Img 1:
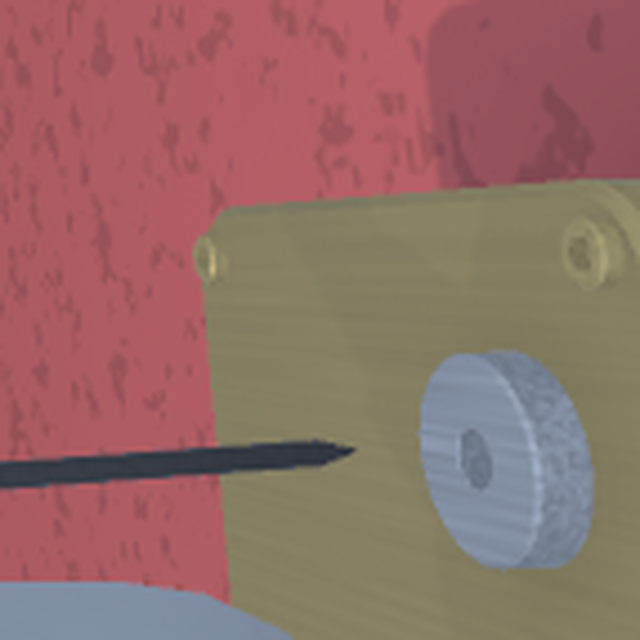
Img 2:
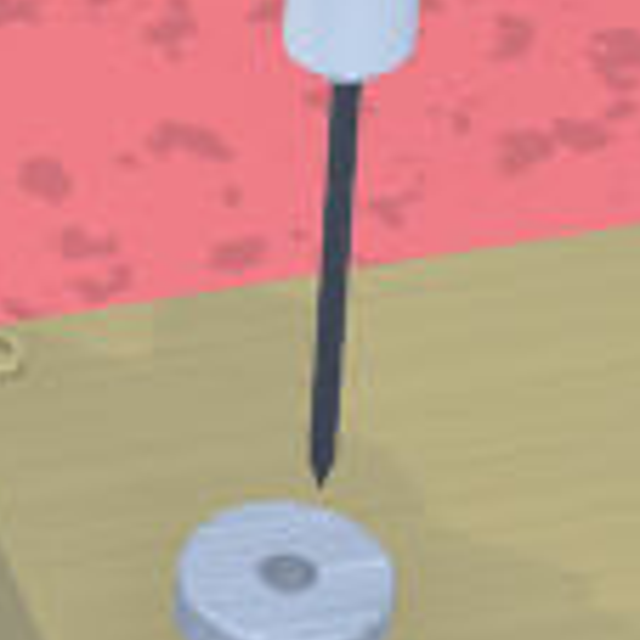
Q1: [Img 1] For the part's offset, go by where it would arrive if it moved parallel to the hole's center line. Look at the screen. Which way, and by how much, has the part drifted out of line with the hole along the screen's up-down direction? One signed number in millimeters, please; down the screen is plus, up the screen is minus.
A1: -1.0 mm
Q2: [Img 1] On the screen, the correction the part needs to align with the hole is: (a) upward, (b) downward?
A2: (b) downward
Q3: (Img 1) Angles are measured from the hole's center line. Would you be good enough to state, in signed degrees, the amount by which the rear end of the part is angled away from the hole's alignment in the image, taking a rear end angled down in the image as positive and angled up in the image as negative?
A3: +2°
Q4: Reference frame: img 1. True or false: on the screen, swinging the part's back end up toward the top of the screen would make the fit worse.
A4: False
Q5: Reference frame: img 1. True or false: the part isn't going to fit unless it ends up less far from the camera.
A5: True
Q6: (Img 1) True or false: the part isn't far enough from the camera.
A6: False
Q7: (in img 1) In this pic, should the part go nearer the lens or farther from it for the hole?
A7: Nearer
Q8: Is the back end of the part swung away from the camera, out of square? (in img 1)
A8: No
